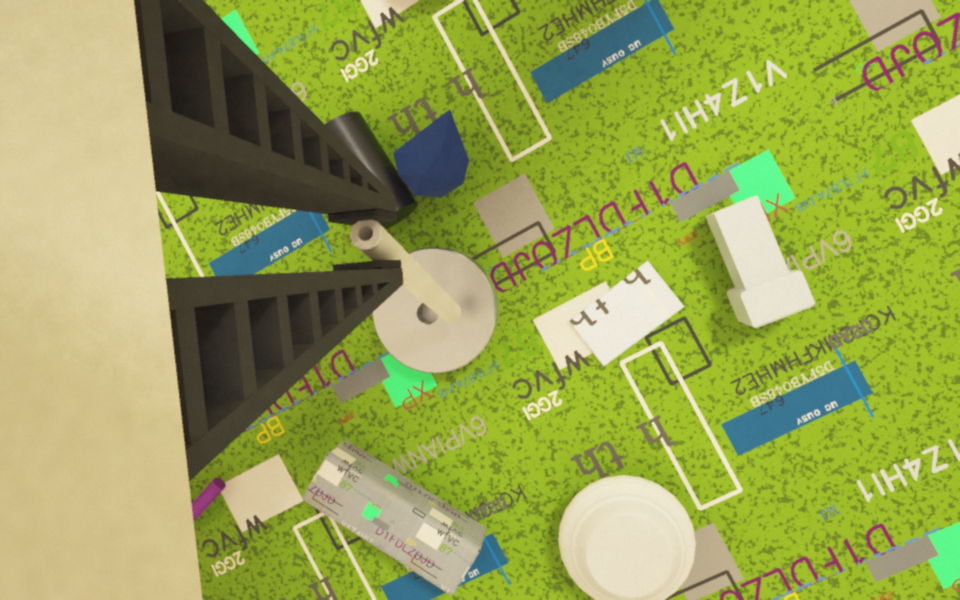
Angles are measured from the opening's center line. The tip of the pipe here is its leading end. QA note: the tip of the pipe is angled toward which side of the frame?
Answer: Right

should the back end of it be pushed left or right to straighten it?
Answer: right

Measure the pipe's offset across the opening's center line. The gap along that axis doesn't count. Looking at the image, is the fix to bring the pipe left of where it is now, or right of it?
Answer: The fix is to bring it left.

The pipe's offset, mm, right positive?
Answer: 14.4 mm

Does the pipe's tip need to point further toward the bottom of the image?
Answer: No

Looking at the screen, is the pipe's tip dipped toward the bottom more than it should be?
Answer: Yes

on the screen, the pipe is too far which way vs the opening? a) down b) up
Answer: b

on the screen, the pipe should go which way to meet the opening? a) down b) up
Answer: a

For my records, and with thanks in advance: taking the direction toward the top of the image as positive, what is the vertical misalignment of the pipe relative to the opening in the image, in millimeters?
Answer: +2.2 mm
